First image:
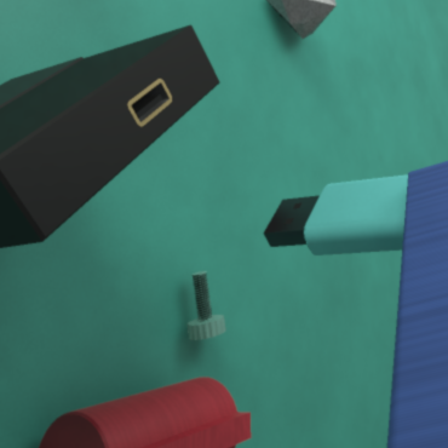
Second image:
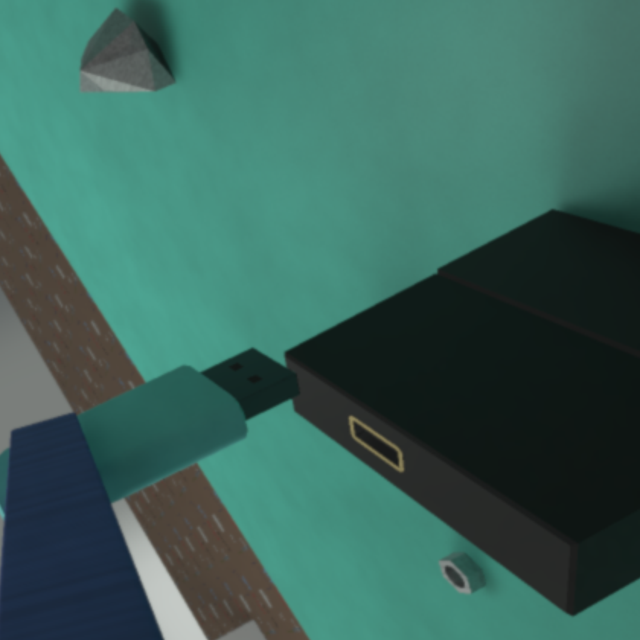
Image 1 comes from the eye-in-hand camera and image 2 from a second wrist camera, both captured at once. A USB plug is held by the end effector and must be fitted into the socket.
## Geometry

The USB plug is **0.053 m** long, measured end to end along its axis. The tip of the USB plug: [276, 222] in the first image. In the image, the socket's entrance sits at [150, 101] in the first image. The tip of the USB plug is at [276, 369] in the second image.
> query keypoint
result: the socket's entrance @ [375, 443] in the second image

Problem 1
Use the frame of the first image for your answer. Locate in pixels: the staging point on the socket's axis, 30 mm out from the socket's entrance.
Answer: [254, 75]
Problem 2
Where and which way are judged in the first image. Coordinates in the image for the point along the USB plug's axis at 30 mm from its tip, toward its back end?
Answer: [393, 212]
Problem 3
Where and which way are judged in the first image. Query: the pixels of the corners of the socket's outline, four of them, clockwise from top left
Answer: [130, 105], [160, 81], [169, 98], [140, 122]
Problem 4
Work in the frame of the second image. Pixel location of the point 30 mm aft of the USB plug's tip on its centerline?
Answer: [121, 443]
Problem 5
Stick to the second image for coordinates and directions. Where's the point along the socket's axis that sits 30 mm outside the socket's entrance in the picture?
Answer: [247, 511]
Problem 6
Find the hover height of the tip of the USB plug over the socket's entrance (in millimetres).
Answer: 22 mm
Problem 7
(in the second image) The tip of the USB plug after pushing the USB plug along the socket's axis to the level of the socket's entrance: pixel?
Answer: [383, 314]
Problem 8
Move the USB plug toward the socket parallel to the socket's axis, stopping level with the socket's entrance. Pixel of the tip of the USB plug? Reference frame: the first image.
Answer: [204, 232]
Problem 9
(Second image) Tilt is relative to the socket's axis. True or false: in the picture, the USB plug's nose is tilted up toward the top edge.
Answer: False
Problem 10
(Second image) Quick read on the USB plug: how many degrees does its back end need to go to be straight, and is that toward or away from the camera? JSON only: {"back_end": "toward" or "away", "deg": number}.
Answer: {"back_end": "away", "deg": 1.8}
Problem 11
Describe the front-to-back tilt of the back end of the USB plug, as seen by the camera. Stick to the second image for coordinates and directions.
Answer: Leaning toward the camera
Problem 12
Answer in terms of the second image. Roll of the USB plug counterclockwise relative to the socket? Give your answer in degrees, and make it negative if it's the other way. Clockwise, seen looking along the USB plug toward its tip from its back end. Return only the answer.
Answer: 4.0
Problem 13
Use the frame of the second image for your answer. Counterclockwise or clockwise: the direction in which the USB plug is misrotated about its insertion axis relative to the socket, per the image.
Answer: counterclockwise
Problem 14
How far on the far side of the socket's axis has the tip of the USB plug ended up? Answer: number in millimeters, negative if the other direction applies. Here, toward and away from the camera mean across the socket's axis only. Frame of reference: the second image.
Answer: -29
